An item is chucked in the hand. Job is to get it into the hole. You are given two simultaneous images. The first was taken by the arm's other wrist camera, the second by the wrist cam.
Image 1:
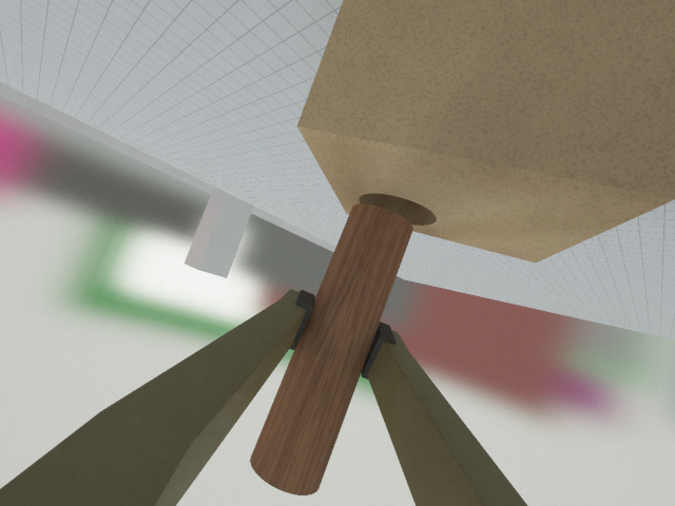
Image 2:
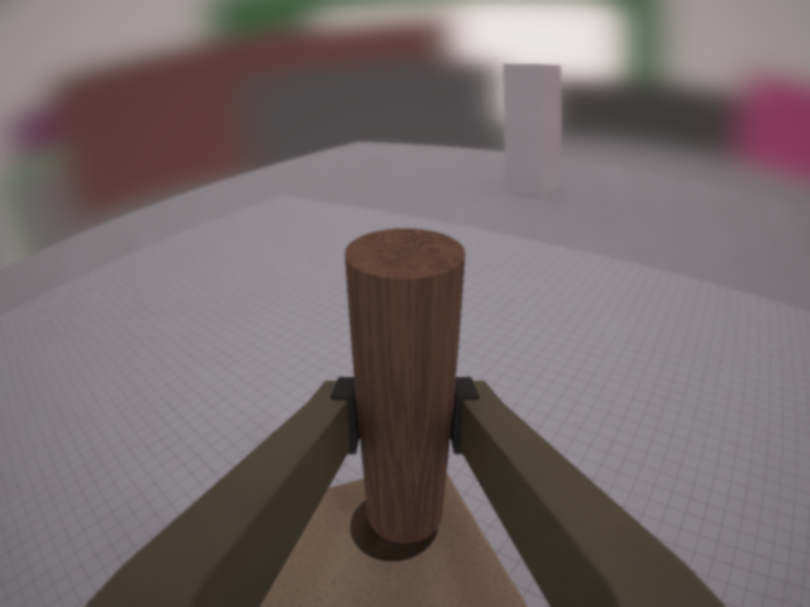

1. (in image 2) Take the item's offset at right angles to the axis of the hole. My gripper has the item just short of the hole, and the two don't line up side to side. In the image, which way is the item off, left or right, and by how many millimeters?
Right, 4 mm

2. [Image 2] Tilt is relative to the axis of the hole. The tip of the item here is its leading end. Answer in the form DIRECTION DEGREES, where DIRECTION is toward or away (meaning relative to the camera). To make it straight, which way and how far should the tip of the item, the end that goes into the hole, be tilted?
toward 3

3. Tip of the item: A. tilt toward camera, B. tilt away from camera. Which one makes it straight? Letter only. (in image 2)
A

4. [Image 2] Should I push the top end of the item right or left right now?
Left

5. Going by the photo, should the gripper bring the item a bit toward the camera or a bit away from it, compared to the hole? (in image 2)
A bit toward the camera, 1 mm.

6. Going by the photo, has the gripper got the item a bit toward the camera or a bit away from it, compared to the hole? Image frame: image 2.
A bit away from the camera, 1 mm.

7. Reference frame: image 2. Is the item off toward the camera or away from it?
away
